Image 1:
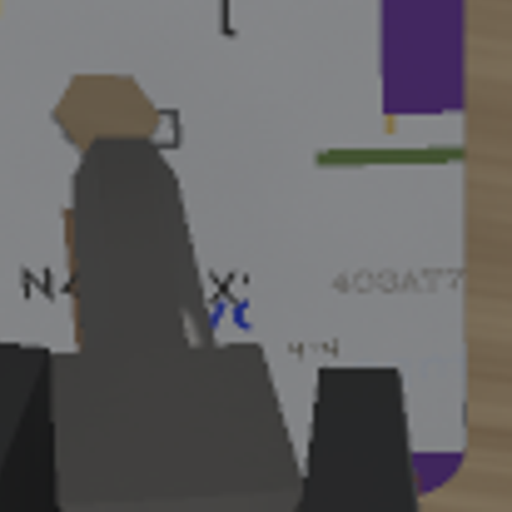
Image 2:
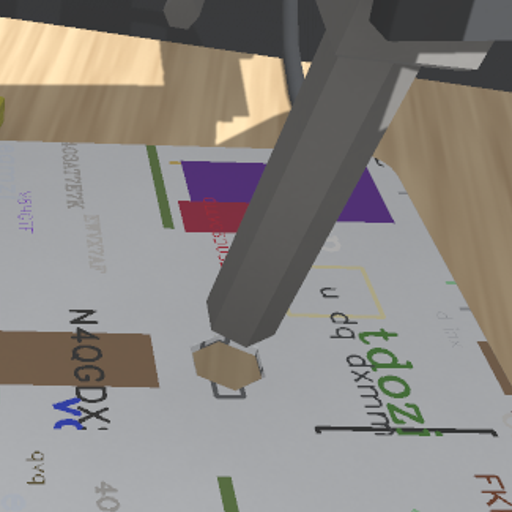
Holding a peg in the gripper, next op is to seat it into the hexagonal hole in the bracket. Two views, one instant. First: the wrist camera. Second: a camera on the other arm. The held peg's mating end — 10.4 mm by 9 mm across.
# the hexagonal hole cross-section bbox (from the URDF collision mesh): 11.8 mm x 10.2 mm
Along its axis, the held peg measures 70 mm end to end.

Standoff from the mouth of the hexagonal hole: 11 mm
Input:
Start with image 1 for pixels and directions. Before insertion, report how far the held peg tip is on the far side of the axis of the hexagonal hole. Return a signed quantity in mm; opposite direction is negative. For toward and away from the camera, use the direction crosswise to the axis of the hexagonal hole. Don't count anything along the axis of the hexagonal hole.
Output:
0
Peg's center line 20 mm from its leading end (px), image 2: (288,218)
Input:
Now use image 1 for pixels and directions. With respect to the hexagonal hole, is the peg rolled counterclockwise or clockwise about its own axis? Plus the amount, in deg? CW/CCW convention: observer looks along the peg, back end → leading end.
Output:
0.2° counterclockwise
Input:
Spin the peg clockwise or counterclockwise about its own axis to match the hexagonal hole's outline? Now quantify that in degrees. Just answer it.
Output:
0.2° clockwise
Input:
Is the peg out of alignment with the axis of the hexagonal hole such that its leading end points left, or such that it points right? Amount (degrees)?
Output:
6.9° left
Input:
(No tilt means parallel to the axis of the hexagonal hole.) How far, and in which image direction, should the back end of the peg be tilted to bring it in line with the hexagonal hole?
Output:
6.9° to the left
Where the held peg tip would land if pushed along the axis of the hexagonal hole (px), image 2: (224,374)
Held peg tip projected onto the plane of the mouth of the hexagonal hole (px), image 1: (133,128)
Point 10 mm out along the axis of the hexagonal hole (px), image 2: (241,311)
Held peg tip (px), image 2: (239,317)
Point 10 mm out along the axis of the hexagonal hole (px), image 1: (96,161)
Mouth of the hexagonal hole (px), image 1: (106,119)
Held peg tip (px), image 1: (123,177)
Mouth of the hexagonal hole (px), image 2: (227,360)
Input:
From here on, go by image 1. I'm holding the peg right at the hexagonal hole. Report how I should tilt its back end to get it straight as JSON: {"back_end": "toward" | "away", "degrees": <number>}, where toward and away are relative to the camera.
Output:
{"back_end": "away", "degrees": 6.7}
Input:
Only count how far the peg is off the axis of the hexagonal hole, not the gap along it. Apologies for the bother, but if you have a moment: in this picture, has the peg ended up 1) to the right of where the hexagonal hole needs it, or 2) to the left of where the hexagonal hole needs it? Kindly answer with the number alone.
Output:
1
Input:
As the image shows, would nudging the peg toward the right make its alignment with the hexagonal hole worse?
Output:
Yes
